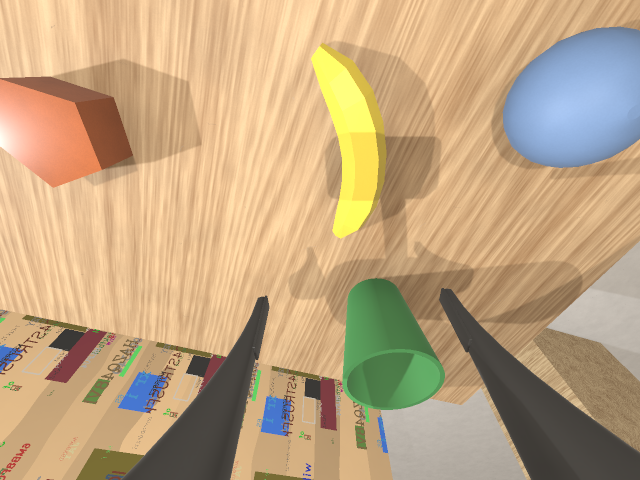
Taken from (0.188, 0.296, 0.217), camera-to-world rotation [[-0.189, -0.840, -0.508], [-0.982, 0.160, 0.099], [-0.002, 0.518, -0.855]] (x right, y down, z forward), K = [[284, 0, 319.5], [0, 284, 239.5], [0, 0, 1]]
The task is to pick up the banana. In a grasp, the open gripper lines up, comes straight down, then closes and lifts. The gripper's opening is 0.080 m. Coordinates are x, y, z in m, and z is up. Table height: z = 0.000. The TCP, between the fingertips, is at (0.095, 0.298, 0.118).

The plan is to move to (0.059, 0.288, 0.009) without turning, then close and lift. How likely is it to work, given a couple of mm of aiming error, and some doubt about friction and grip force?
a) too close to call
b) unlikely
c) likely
b

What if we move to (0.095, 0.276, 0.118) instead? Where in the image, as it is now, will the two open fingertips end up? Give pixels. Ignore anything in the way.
(314, 294) and (490, 286)

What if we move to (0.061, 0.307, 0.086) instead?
(278, 306) and (406, 301)
